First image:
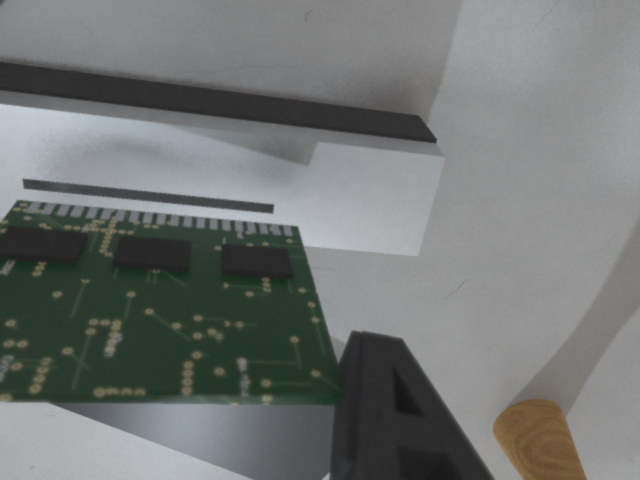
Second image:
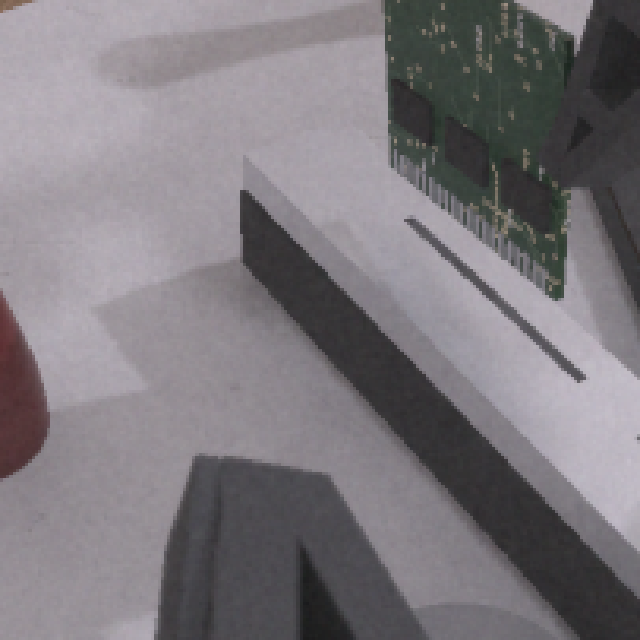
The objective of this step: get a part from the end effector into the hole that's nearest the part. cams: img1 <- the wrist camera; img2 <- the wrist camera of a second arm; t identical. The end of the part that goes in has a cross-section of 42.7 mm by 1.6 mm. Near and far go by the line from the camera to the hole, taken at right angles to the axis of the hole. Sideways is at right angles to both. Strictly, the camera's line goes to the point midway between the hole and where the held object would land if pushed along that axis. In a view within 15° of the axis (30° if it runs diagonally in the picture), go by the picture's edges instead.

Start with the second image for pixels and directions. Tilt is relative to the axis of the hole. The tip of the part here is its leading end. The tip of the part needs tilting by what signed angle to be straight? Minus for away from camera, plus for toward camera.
-4.1°
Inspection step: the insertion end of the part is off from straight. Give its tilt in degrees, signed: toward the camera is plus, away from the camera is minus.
4.1°
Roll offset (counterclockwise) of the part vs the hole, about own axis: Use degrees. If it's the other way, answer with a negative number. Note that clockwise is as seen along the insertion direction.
-3.0
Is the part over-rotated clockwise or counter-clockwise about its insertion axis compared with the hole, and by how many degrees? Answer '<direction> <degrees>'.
clockwise 3.0
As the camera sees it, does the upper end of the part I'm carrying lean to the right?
No
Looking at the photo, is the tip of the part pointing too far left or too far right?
It's pointing too far right.
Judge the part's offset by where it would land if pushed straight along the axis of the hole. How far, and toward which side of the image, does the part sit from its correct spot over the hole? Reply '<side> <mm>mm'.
left 4mm
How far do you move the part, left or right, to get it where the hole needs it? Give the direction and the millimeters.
4 mm right
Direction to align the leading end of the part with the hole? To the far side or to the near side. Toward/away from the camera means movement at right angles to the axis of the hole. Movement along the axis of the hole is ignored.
Near side
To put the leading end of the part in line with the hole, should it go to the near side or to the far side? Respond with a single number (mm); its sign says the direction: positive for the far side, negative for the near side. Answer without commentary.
-2
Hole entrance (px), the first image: (152, 196)
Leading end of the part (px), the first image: (166, 217)
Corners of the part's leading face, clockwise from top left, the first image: (19, 199), (296, 225), (294, 233), (20, 208)
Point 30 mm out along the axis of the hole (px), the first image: (101, 297)
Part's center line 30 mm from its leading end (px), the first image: (145, 340)
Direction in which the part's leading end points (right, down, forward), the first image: [-0.17, -0.49, 0.85]
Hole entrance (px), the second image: (490, 294)
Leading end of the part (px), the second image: (471, 228)
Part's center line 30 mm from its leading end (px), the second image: (470, 39)
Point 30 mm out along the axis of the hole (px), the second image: (511, 123)
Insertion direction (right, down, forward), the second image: [0.04, 0.79, 0.61]
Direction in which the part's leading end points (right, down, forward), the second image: [0.10, 0.84, 0.54]
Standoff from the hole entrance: 10 mm
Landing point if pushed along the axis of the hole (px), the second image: (465, 281)
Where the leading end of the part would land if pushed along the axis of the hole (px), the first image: (177, 191)
